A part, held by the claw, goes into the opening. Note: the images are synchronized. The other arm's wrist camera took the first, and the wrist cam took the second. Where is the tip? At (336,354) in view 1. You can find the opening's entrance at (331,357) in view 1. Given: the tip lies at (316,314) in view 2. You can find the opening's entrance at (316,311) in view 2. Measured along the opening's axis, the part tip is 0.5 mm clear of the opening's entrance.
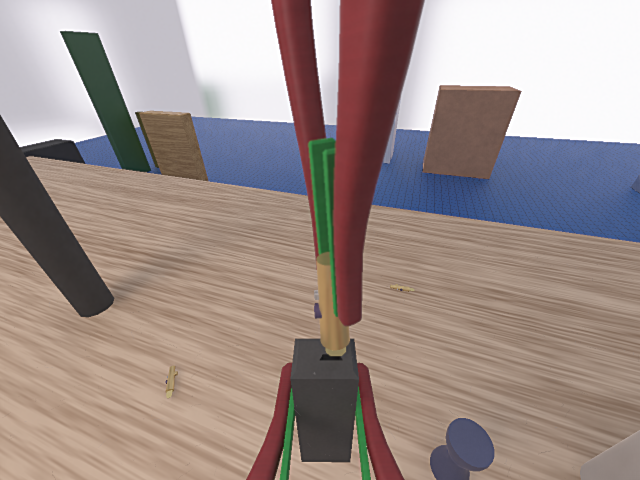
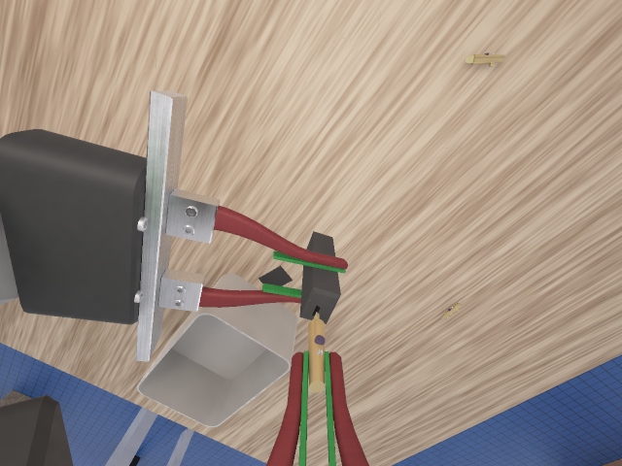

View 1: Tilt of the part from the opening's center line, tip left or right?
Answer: right
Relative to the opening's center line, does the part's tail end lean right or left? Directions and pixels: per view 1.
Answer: left
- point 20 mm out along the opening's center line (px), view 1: (331,303)
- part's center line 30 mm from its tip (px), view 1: (330,267)
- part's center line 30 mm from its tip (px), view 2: (316,379)
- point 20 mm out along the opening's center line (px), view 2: (316,352)
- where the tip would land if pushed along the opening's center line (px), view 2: (316,313)
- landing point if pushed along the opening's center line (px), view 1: (336,356)
